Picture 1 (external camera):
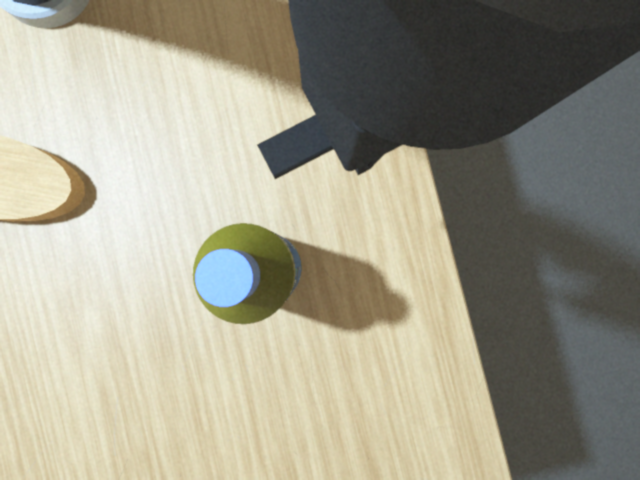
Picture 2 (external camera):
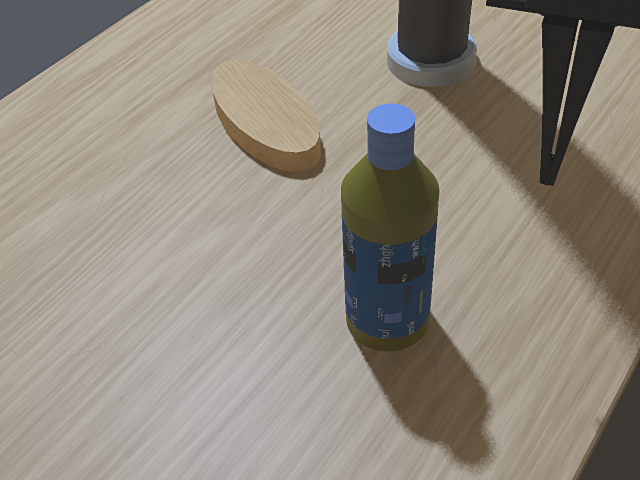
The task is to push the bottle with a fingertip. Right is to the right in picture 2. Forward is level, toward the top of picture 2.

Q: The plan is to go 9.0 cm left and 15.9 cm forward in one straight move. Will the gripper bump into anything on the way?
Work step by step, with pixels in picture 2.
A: Path of the gripper's tip: (547, 181) to (385, 41)
Height above the table: 14.3 cm to 14.3 cm
Nothing is in the way.
Answer: No.
